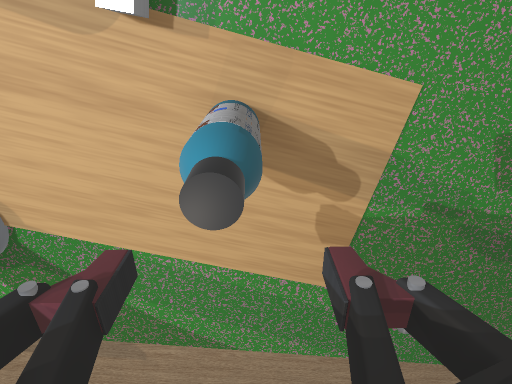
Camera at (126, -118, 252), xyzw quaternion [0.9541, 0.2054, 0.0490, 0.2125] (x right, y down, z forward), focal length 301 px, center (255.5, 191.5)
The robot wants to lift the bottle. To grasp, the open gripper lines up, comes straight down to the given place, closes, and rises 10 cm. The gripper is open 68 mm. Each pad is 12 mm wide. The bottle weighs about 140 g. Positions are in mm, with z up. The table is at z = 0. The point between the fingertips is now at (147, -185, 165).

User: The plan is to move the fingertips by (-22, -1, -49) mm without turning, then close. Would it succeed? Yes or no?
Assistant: Yes

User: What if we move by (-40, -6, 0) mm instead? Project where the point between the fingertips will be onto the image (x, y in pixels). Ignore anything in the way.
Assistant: (114, 235)

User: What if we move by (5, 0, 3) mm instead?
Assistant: (241, 270)

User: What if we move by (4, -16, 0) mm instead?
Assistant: (223, 296)

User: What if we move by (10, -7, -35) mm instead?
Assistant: (248, 232)
